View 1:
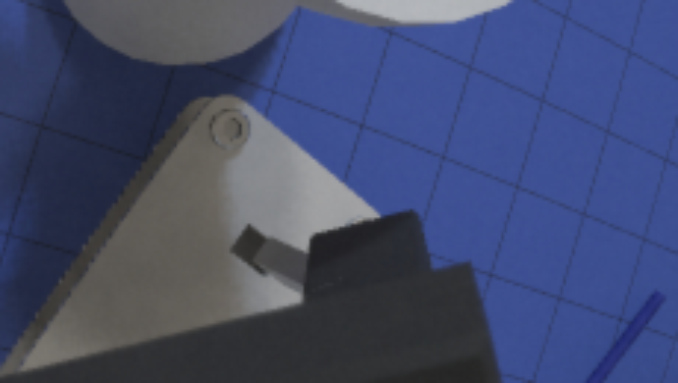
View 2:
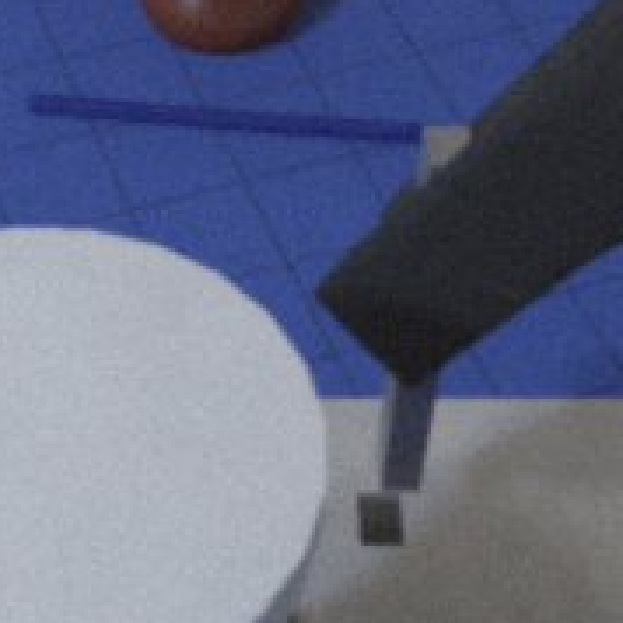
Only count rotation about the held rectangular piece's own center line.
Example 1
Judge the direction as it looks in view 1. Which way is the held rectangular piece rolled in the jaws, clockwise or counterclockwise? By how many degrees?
Counterclockwise, 30.4°

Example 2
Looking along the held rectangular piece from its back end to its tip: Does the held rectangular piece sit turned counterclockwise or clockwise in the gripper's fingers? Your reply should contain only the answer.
Counterclockwise
